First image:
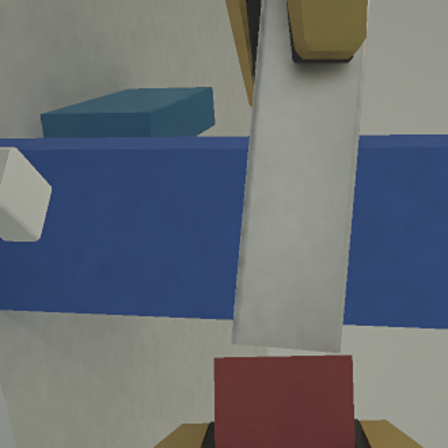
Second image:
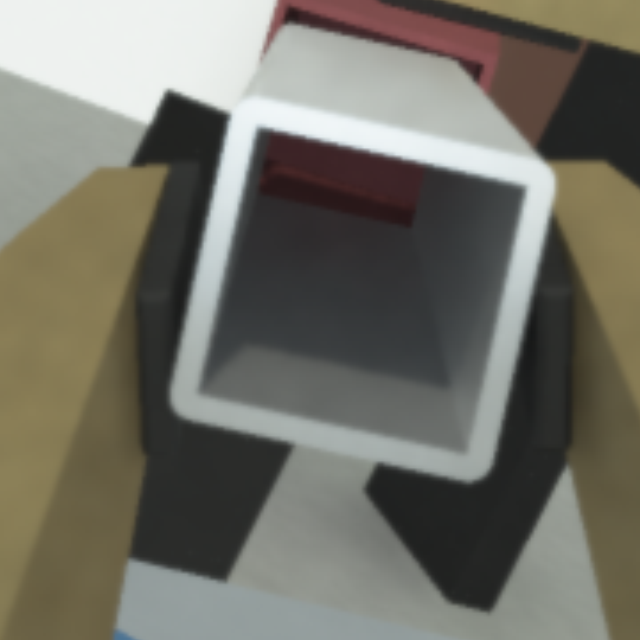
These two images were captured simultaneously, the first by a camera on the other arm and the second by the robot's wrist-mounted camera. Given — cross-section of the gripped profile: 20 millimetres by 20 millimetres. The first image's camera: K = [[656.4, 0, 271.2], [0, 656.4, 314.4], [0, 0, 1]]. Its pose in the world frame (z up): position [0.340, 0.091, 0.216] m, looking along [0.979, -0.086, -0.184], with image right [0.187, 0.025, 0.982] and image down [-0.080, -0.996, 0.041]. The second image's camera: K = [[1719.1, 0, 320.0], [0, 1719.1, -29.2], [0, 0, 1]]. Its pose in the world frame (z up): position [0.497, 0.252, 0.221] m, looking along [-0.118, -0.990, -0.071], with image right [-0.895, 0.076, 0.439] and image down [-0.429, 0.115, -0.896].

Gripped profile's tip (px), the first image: (282, 346)
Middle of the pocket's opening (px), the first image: (282, 357)
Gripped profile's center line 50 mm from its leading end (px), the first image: (304, 92)
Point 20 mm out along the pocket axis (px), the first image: (280, 256)
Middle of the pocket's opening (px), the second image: (356, 130)
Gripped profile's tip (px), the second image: (351, 133)
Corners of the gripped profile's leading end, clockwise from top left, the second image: (279, 20), (464, 62), (423, 245), (238, 204)
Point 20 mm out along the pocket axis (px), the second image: (338, 173)
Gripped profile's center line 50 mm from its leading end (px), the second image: (356, 212)
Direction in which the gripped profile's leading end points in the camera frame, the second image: [0.01, -0.03, 1.00]
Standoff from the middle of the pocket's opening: 2.2 mm
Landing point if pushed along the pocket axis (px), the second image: (353, 129)
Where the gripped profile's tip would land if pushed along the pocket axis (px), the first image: (282, 357)
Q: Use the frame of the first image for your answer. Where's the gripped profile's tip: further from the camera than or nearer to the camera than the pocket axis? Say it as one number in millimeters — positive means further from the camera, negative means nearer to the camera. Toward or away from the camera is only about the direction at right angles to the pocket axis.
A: 0.4
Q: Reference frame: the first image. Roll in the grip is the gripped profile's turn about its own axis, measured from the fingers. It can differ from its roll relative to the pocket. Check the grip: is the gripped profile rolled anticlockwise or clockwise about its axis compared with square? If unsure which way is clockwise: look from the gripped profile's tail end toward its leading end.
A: Clockwise
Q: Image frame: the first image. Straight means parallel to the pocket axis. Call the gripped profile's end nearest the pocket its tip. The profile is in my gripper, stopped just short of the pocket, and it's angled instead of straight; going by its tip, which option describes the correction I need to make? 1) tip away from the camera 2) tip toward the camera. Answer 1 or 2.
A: 2
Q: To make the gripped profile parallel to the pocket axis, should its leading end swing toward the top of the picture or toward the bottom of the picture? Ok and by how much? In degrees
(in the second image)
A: Up, 5°
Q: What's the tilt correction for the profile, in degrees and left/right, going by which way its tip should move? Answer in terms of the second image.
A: 6° right
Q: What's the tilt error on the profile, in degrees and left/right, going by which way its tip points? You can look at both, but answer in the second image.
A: 6° left
